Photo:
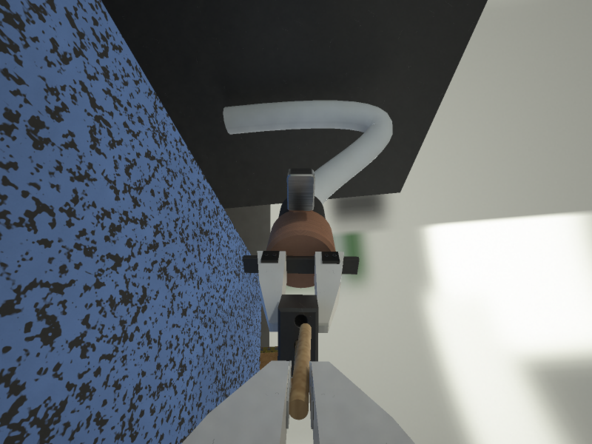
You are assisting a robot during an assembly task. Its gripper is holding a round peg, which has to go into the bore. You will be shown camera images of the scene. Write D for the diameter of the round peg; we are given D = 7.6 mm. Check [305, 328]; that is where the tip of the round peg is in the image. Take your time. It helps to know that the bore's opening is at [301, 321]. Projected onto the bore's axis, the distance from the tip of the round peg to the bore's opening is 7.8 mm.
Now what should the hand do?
Swing the round peg's rear end 3 degrees right, pivoting on its tip. Shift the round peg 3.1 mm left and 1.7 mm closer to the camera. Then slide it straight in.
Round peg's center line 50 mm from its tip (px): [301, 376]
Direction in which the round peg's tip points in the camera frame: [0.08, -0.01, 1.00]
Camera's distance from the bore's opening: 17.6 cm
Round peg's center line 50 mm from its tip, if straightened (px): [306, 380]
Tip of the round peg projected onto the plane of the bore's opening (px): [305, 323]
